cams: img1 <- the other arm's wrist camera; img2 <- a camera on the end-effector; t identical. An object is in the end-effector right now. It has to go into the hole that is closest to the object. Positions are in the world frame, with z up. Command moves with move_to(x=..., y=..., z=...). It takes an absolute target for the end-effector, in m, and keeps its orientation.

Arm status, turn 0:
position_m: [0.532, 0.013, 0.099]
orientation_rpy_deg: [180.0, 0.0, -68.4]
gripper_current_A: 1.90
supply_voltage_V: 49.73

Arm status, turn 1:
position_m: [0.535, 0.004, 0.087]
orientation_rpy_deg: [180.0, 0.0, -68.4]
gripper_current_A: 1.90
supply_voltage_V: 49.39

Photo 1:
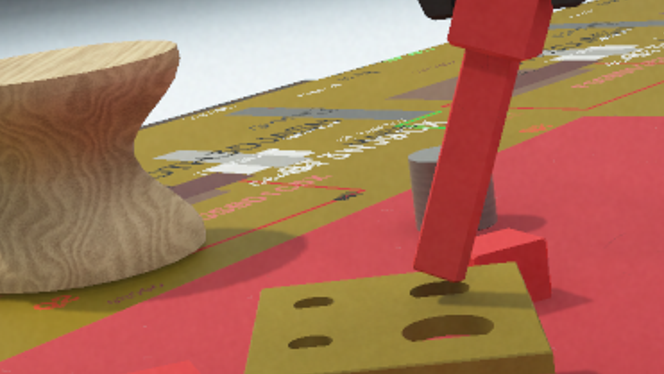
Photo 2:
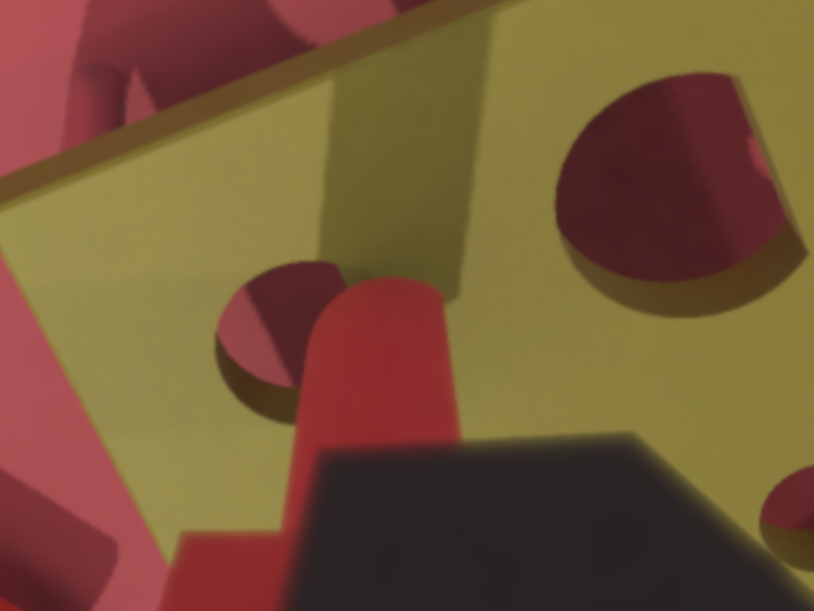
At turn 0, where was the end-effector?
[0.532, 0.013, 0.099]
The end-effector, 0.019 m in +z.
move_to(x=0.535, y=0.004, z=0.106)
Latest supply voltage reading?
49.39 V
